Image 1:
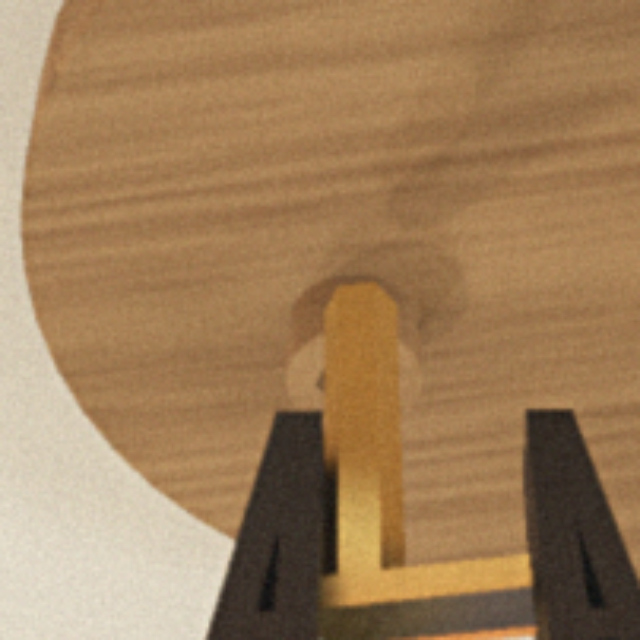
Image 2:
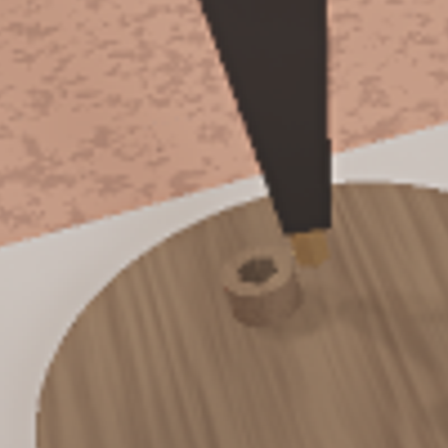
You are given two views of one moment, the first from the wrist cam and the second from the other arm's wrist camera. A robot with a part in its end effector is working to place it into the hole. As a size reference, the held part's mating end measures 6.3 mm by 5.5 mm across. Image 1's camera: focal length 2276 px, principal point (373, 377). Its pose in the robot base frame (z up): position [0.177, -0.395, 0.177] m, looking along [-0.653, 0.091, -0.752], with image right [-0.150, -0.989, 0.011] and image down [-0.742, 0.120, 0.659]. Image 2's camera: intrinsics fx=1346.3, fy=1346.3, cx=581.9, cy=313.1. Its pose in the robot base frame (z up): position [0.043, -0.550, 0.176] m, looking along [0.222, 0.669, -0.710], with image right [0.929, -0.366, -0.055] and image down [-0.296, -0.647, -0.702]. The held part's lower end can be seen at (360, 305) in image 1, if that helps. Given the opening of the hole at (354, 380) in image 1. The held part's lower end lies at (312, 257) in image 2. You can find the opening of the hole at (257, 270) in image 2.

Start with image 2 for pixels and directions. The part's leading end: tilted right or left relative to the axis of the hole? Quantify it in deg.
0°
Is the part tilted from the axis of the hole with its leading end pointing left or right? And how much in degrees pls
0°
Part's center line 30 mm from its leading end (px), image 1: (364, 556)
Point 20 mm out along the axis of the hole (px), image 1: (355, 540)
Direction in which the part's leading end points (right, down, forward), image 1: [-0.01, -0.66, 0.75]
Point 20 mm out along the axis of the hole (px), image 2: (228, 177)
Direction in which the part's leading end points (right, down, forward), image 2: [0.06, 0.70, 0.71]
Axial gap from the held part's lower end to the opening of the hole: 1.0 mm
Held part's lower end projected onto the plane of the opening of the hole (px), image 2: (313, 261)
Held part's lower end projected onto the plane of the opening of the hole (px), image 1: (360, 298)
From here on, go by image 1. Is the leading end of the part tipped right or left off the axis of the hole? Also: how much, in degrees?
0°
